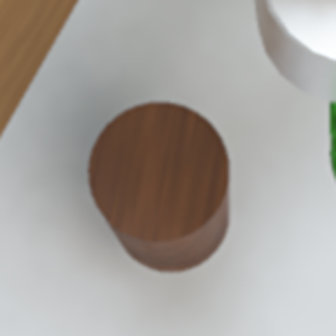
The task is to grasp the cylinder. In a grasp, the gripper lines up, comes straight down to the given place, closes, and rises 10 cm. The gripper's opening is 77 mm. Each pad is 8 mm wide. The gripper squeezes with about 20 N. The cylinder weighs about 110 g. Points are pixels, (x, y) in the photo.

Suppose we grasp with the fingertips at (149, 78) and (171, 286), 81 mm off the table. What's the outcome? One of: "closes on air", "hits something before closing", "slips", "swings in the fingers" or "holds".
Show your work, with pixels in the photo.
Way in: clear.
The fingers overlap it by 18 mm from their tips.
Width at the pads: 49 mm
Once gripped, the pads press on it head-on.
Weight: about 110 g
Center of mass: (165, 194), 1 mm horizontally from the middle of where it's gripped
The pads can hold that.
Answer: holds
